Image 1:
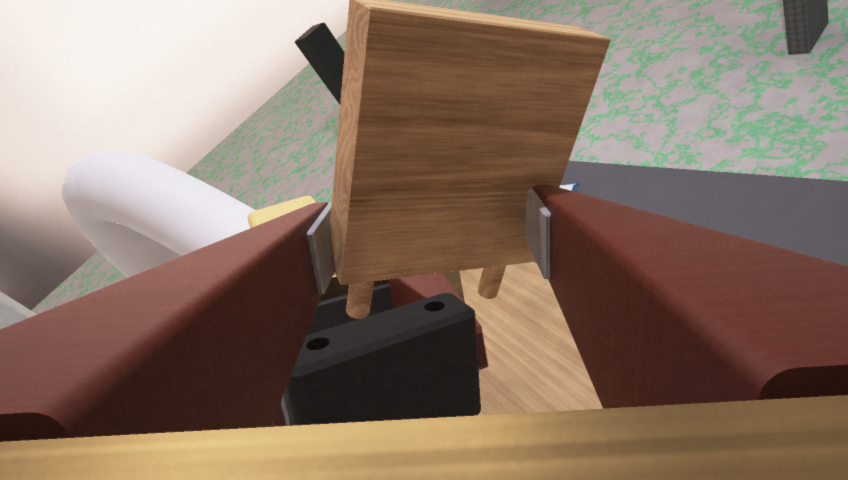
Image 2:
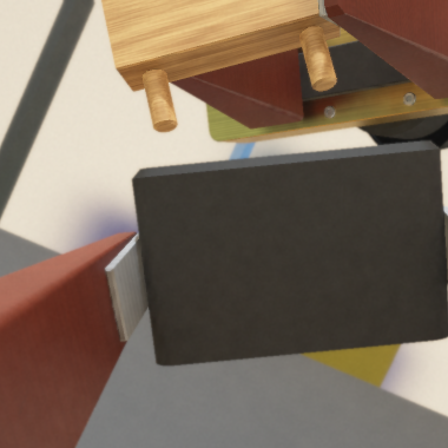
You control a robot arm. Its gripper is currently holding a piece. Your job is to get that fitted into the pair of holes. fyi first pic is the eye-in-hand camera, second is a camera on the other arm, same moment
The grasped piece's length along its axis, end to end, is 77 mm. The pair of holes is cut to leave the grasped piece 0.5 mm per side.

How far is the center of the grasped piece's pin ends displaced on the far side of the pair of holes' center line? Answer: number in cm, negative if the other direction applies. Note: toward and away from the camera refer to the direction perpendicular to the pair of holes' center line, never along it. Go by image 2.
2.14
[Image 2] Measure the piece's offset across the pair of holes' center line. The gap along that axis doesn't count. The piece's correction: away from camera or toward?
Toward the camera.
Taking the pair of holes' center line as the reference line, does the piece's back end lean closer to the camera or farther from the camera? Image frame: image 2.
farther
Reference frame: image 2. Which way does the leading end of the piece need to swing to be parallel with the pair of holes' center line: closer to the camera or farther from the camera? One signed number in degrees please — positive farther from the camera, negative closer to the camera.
17
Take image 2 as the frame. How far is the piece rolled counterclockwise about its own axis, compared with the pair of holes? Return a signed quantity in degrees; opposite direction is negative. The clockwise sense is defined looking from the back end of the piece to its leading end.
-2
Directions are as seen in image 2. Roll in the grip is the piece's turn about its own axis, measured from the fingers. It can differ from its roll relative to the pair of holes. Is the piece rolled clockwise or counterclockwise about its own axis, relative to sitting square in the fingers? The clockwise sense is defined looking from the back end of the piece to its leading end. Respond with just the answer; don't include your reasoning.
counterclockwise
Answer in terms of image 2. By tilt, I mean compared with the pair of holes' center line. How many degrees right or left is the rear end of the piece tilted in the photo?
8° left.
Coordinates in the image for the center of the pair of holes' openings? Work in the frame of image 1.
[379, 324]
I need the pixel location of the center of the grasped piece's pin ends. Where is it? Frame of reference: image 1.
[426, 302]
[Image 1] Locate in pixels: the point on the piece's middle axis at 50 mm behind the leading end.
[462, 139]
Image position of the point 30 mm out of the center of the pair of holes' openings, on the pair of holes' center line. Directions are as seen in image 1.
[367, 238]
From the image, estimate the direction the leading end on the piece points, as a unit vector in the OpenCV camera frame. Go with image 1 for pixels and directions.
[-0.17, 0.84, 0.51]
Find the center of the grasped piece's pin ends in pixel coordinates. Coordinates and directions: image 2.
[245, 107]
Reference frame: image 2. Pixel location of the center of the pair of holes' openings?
[282, 156]
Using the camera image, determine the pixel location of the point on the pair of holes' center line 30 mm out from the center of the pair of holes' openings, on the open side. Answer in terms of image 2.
[268, 12]
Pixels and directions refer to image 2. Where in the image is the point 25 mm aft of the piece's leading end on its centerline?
[223, 18]
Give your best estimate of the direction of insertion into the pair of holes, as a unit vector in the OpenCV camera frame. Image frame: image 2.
[0.09, 0.98, 0.15]
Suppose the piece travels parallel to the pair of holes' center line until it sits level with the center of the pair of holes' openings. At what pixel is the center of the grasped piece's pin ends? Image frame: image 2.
[251, 164]
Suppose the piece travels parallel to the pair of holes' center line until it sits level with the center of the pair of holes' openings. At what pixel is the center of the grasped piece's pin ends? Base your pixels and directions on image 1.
[430, 345]
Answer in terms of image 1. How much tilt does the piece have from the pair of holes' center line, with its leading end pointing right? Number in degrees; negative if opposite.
-14
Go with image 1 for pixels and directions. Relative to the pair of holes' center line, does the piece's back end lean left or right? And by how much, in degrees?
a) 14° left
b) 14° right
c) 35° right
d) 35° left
b
